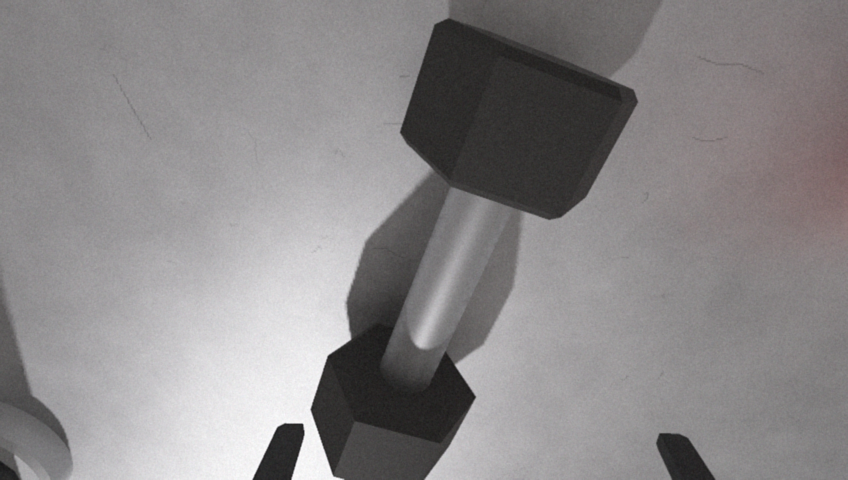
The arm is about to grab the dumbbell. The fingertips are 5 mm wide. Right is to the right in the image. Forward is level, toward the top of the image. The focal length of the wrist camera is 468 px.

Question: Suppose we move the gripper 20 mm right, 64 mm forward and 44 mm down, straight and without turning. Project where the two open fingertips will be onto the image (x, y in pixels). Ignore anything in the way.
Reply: (386, 154) and (717, 158)

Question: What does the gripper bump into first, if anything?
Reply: Nothing
